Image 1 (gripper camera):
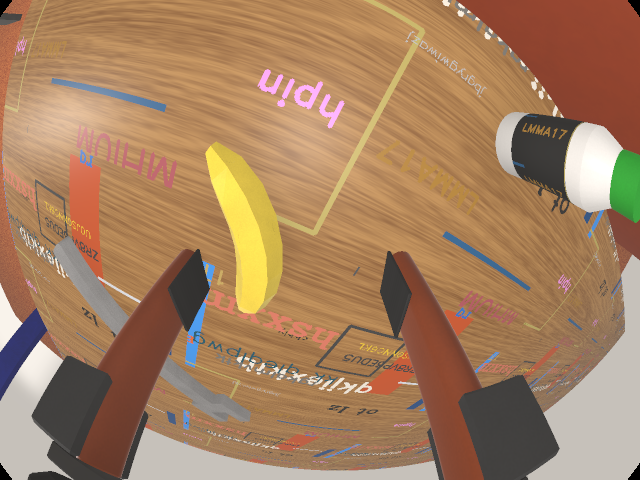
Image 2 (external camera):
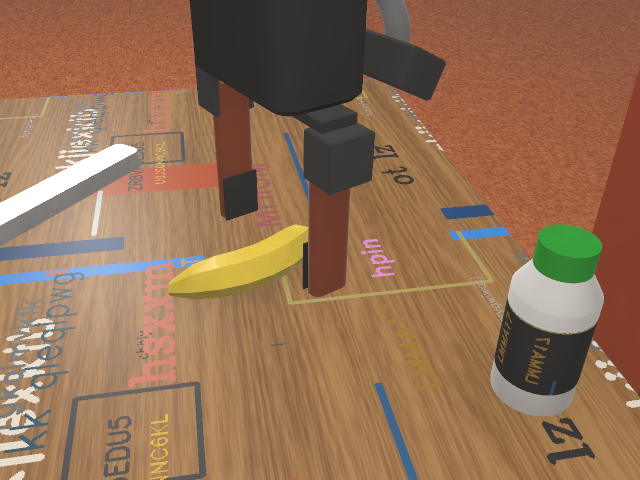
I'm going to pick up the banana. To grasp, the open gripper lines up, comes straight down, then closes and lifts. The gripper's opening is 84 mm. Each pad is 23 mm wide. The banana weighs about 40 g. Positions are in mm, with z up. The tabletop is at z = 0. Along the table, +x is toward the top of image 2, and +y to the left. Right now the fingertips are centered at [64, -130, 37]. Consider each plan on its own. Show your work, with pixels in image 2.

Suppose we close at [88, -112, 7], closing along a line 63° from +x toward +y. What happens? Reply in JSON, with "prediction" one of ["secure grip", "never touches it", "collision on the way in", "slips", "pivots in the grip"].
Open fingertips: [200, 246] and [311, 282]
Their height above the table: 7 mm
Way in: clear.
The fingers overlap it by 17 mm from their tips.
Width at the pads: 34 mm
Once gripped, the pads press on it about 5° from head-on.
Weight: about 40 g
Center of mass: [256, 262], 6 mm horizontally from the middle of where it's gripped
The pads can hold that.
Answer: {"prediction": "secure grip"}

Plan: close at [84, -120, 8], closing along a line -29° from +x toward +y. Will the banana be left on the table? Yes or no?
Open fingertips: [226, 301] and [298, 235]
Their height above the table: 8 mm
Way in: a finger hits the banana at [310, 227].
Answer: Yes

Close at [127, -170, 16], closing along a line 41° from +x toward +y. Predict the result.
Open fingertips: [304, 198] and [386, 248]
Their height above the table: 16 mm
Way in: clear.
Between the pads: nothing. They close 11 mm to the side of it.
Answer: The fingers miss it, and close on air.
